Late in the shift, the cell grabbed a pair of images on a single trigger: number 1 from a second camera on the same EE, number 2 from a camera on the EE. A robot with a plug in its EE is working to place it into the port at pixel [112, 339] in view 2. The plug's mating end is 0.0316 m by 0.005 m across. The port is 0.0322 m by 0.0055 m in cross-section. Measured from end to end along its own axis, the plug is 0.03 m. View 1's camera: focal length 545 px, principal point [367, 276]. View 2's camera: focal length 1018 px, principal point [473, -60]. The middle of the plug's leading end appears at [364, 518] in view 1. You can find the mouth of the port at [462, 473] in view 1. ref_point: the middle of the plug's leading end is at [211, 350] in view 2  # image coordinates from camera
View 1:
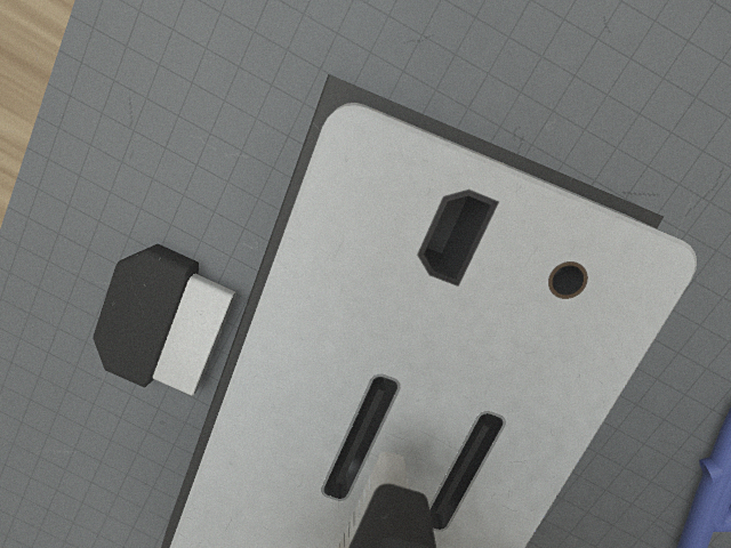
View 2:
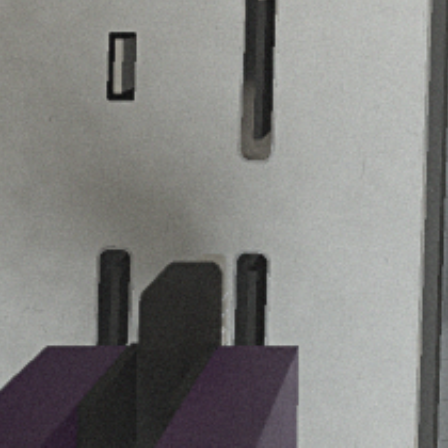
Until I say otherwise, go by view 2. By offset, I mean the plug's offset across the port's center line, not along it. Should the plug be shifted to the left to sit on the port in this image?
Yes
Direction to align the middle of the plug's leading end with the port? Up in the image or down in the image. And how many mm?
4 mm down
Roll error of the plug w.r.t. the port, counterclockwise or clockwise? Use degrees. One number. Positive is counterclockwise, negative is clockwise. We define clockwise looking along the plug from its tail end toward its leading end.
1
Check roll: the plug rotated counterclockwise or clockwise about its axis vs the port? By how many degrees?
1° counterclockwise
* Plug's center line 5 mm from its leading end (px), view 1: [364, 539]
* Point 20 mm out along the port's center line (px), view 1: [482, 544]
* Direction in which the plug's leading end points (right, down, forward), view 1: [-0.03, -0.32, 0.95]
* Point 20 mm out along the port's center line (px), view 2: [69, 386]
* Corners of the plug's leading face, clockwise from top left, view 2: [197, 253], [228, 253], [226, 447], [195, 447]
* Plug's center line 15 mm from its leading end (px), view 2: [187, 390]
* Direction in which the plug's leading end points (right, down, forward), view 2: [-0.01, 0.01, 1.00]
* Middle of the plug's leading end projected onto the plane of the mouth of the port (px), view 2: [234, 314]
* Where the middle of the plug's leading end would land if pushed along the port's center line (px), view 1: [362, 462]
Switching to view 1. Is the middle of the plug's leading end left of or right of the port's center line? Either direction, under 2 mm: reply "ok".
Left
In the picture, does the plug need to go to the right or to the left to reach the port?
It needs to go to the right.
